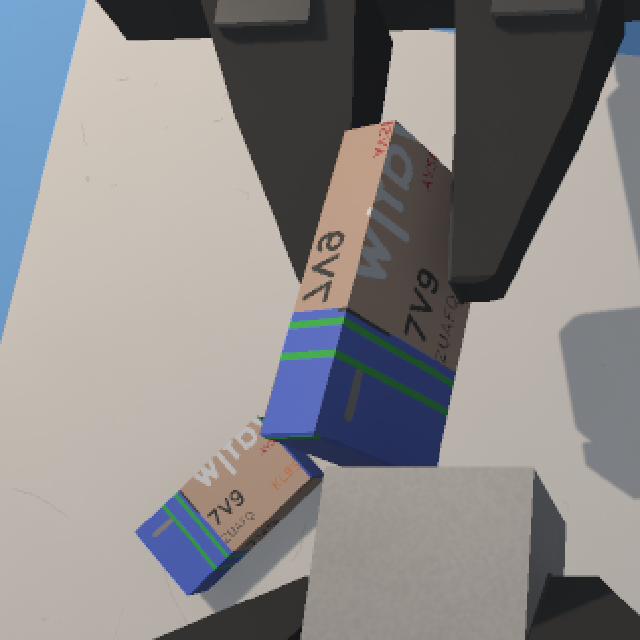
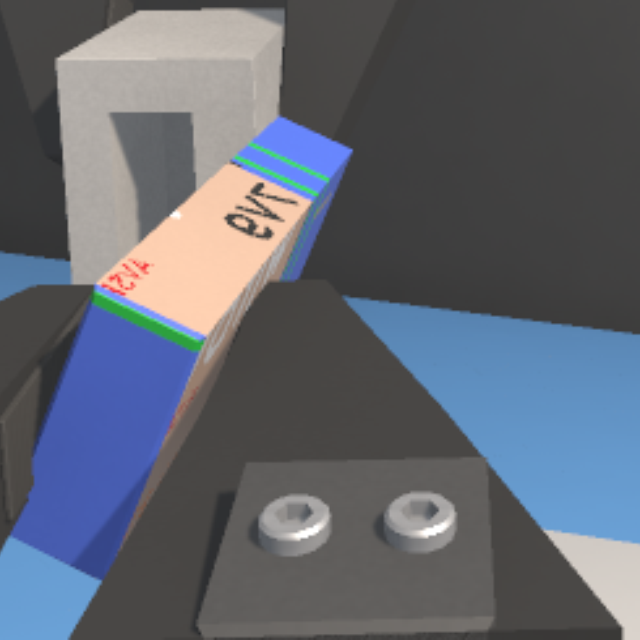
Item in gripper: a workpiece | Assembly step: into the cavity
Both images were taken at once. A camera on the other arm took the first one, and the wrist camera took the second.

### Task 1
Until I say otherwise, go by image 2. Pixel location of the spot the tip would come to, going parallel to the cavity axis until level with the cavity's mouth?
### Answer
(289, 203)

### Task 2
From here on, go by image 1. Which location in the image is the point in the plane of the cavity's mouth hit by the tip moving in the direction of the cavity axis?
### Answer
(346, 500)

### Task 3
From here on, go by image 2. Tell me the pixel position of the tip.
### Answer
(280, 219)

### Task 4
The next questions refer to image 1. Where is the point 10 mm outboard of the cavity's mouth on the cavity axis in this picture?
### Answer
(475, 441)

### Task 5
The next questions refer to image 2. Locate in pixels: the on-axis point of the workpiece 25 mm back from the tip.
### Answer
(217, 295)

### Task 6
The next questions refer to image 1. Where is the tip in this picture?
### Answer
(351, 461)

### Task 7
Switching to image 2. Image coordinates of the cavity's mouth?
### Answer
(156, 208)

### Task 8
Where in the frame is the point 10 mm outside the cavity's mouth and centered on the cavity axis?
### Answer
(134, 233)

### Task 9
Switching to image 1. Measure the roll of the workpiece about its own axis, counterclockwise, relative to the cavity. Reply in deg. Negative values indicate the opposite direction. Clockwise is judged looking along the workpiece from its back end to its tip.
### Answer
-24

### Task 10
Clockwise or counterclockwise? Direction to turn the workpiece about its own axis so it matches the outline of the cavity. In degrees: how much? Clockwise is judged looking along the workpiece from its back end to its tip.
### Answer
24° counterclockwise

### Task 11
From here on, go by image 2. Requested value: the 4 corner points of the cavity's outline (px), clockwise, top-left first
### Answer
(108, 112), (192, 111), (202, 301), (121, 301)

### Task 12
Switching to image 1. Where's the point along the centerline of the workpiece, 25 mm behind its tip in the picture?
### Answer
(385, 322)

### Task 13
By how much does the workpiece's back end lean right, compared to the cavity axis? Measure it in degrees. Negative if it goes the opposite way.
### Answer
6

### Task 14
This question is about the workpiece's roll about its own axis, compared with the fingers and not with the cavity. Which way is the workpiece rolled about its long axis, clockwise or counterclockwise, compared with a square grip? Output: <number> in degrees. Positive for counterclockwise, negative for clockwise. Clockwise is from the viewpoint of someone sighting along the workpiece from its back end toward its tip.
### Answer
-24

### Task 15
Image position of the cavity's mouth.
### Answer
(470, 501)

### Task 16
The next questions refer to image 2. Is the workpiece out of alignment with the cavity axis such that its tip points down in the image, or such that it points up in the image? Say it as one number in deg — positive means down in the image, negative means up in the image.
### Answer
0
